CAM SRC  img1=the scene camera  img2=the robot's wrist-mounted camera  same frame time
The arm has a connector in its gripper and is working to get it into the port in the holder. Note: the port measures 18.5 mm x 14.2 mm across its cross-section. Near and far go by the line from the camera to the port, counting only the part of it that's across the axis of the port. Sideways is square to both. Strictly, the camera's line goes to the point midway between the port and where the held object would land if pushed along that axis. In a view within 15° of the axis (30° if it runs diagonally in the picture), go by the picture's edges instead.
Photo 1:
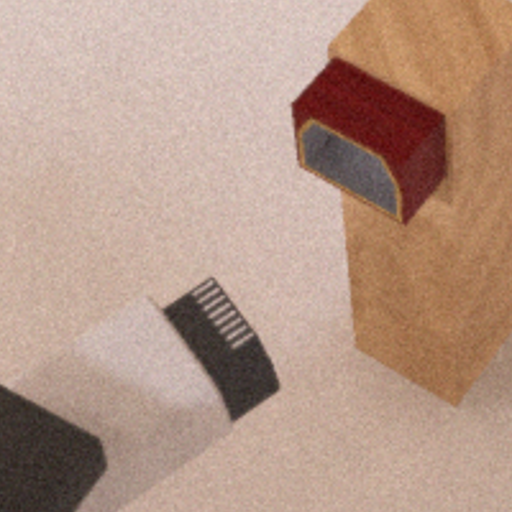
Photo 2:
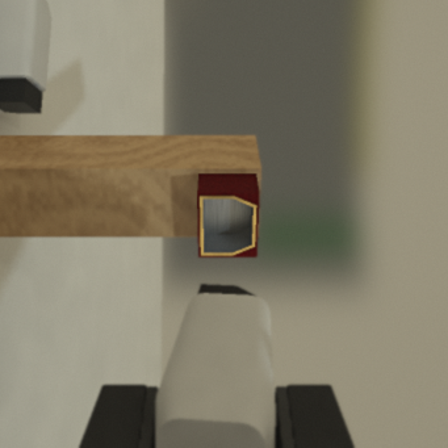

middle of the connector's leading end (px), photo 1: [242, 326]
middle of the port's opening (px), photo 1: [348, 165]
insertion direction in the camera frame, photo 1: [0.53, -0.64, 0.55]
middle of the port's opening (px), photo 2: [228, 226]
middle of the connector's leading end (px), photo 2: [230, 323]
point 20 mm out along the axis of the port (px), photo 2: [229, 273]
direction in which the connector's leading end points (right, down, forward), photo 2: [0.09, -0.07, 0.99]
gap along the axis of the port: 32.5 mm
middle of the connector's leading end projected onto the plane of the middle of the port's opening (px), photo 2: [227, 237]
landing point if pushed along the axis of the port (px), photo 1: [368, 177]
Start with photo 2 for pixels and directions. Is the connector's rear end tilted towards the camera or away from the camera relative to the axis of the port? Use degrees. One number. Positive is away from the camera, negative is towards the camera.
-20
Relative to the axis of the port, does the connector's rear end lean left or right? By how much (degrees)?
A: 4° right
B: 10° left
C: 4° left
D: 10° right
C
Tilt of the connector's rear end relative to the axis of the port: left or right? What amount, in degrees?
4° left
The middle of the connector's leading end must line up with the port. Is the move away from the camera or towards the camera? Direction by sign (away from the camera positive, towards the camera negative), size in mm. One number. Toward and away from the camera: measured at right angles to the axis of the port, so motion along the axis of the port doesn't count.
-3.9
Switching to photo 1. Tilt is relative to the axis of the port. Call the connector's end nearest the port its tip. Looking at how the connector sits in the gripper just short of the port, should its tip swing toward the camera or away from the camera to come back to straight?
Its tip should swing 13° away from the camera.
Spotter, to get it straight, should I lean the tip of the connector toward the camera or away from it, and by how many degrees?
Away from the camera, 13°
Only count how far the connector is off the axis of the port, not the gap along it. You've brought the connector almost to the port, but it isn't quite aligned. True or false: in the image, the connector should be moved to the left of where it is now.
True
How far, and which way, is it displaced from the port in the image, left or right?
3.6 mm right
